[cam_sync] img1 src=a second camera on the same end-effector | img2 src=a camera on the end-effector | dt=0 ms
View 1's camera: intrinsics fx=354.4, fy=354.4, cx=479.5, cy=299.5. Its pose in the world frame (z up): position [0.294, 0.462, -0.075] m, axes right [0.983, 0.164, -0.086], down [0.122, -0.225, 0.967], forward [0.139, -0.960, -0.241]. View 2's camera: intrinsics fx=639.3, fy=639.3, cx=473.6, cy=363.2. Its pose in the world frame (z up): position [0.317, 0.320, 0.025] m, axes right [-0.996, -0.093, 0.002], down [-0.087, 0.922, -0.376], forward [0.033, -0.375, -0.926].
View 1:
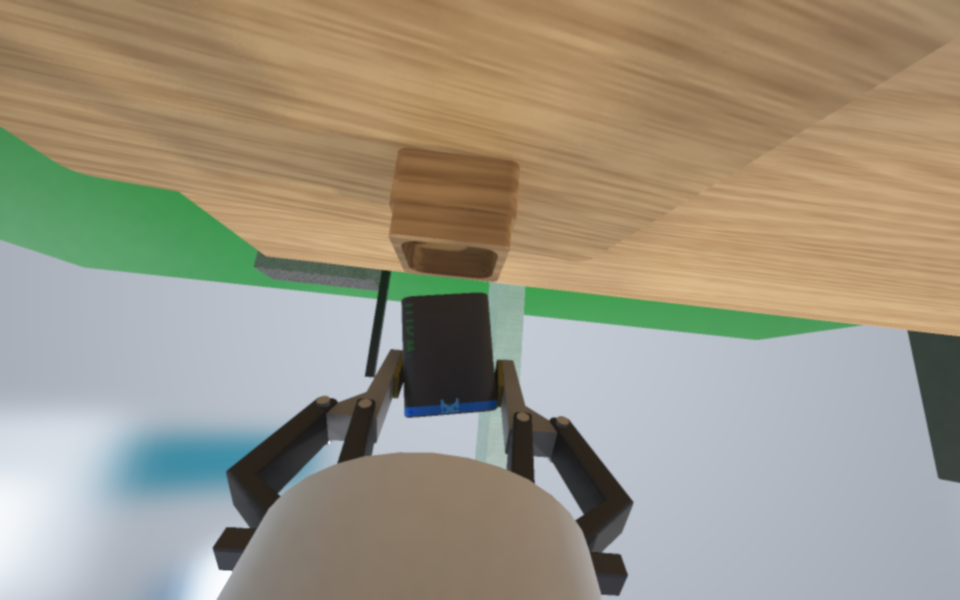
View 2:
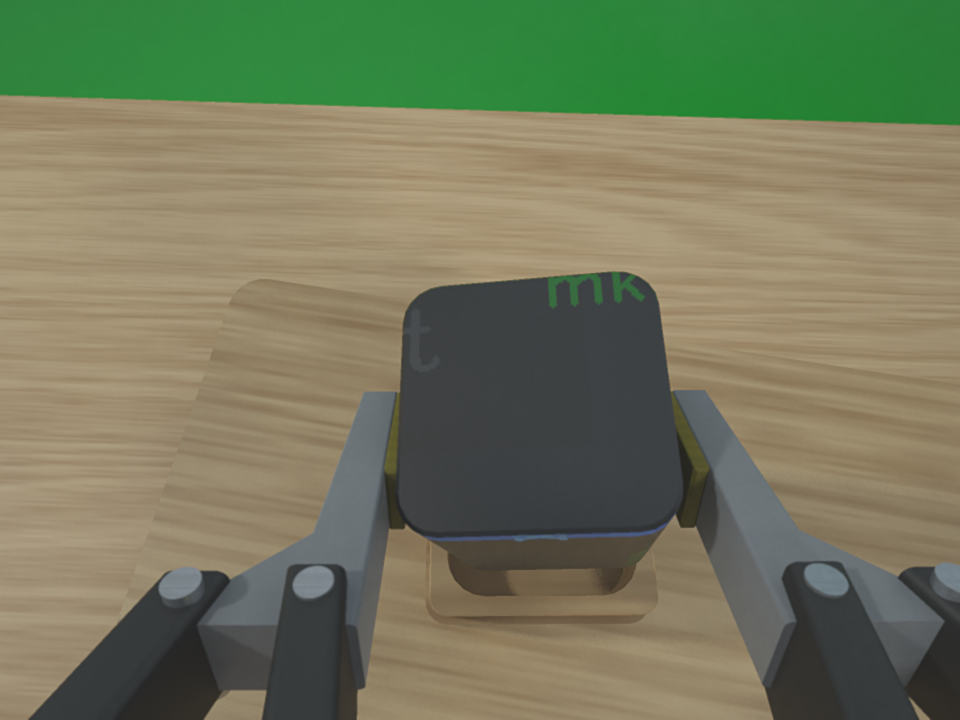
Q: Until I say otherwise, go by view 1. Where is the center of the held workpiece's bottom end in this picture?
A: (445, 303)
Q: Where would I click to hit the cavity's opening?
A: (450, 262)
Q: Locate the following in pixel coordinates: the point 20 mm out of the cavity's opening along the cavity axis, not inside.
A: (446, 299)
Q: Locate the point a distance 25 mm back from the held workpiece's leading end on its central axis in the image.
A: (448, 353)
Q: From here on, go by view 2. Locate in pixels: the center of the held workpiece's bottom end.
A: (548, 474)
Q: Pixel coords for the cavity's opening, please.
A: (539, 498)
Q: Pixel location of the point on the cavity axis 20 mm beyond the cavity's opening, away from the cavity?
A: (548, 482)
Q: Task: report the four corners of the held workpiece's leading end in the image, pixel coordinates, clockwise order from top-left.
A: (462, 396), (629, 387), (648, 564), (461, 568)
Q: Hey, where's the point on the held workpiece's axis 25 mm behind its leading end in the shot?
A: (541, 443)
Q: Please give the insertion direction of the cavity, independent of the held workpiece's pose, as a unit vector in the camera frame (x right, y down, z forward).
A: [0.00, 0.38, 0.93]
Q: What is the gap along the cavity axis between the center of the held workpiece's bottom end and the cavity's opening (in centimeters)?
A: 2.2 cm
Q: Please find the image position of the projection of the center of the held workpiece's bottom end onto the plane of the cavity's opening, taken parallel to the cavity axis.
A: (539, 492)
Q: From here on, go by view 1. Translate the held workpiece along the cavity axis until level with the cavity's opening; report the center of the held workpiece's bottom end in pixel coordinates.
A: (450, 263)
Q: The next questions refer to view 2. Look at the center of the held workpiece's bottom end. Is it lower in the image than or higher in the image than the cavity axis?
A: higher
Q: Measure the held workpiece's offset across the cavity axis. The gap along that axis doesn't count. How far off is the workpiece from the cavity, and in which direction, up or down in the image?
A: 1 mm up
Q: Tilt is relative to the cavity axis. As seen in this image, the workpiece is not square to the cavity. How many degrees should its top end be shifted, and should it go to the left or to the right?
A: 9 degrees, to the right
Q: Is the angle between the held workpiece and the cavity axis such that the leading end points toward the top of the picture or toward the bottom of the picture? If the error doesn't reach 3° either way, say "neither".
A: neither
